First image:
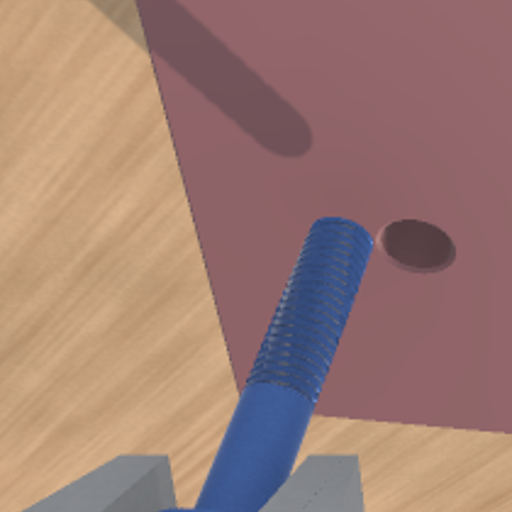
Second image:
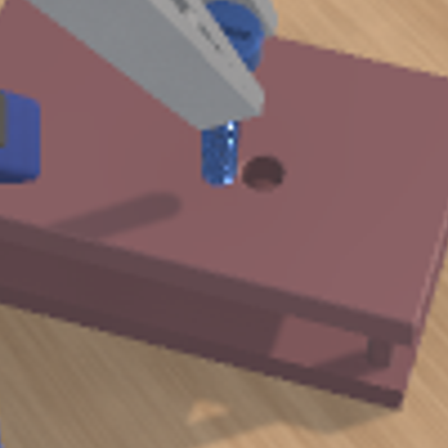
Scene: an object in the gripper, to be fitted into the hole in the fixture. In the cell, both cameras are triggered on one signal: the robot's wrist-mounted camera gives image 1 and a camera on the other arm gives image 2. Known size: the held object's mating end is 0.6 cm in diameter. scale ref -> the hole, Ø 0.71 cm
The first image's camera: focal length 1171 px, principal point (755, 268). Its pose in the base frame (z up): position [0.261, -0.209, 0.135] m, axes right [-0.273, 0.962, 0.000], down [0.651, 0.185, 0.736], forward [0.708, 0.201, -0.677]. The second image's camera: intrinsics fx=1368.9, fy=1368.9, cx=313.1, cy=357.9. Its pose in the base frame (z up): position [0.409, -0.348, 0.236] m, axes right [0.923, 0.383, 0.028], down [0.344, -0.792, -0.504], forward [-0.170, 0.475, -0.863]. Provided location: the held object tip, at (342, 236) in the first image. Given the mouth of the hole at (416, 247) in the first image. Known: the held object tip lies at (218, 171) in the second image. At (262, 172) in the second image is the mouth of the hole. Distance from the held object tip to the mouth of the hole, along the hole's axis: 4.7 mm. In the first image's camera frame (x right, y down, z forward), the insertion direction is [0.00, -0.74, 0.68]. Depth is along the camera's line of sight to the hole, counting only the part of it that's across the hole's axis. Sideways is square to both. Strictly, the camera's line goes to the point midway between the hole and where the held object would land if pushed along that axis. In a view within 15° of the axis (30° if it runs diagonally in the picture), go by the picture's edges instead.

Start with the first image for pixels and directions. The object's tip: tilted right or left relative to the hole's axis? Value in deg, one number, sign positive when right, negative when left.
2

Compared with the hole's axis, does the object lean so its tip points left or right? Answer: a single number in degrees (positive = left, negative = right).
-2
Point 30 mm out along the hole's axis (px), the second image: (261, 46)
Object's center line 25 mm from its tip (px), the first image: (250, 472)
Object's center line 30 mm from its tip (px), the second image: (222, 54)

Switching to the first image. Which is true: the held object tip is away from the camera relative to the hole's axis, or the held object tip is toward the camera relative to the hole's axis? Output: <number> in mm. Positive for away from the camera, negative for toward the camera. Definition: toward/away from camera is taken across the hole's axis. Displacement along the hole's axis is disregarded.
-4.0

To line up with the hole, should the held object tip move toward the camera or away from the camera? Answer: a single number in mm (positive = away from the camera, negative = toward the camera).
4.0
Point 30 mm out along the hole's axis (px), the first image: (344, 510)
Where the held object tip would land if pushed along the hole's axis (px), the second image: (219, 189)
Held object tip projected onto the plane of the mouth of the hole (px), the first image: (354, 200)
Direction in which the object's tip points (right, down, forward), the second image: [-0.08, 0.43, 0.90]

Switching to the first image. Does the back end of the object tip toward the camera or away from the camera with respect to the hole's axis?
Away

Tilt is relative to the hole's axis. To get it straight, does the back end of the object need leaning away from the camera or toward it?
Toward the camera

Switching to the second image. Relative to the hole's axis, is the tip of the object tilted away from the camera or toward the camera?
Away

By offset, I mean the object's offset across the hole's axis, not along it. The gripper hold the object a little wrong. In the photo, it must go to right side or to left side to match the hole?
Right side
